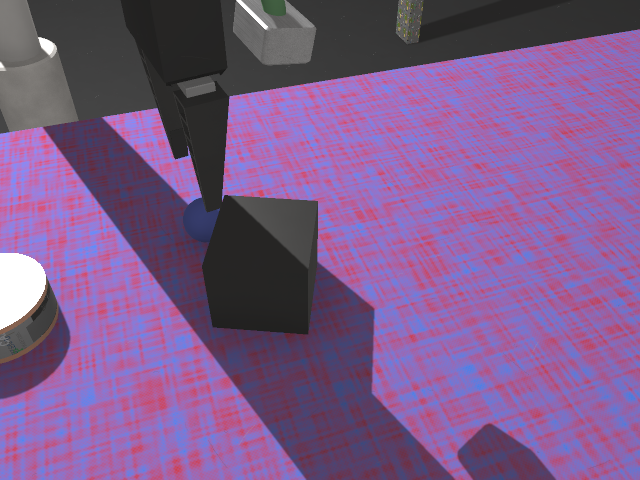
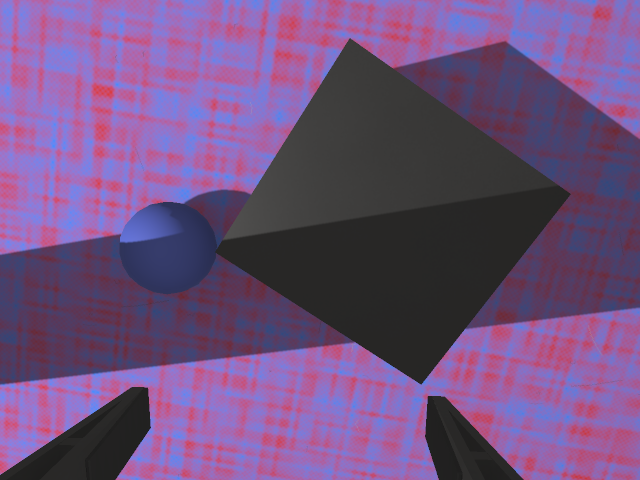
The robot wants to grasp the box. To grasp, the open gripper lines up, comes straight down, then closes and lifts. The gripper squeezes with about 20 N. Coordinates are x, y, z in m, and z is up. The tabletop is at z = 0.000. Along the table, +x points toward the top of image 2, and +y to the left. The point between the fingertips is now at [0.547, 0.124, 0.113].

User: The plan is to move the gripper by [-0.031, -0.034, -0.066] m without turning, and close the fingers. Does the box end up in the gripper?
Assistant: No
